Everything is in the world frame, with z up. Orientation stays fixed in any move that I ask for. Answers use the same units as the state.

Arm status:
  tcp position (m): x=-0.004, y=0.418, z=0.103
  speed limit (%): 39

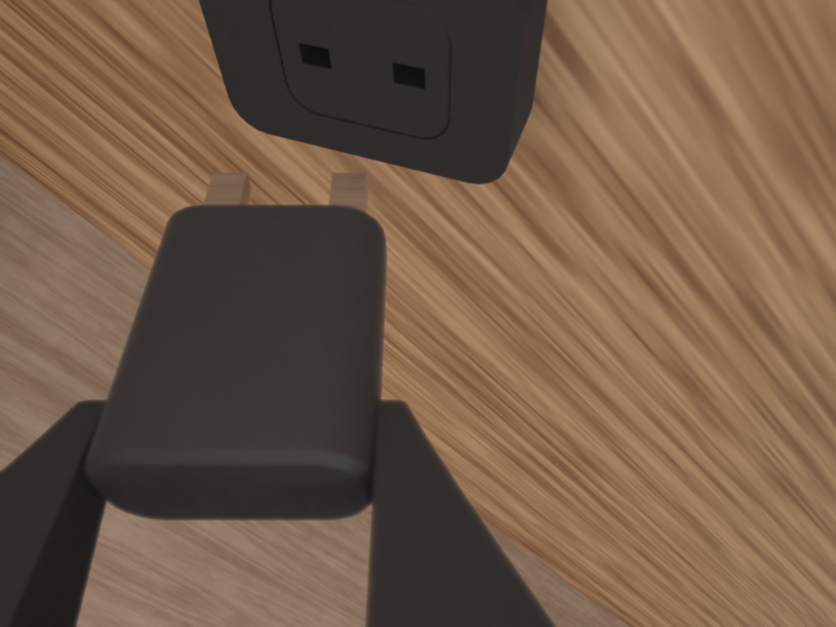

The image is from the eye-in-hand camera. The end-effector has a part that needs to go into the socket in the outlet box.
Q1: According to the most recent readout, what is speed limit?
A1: 39%
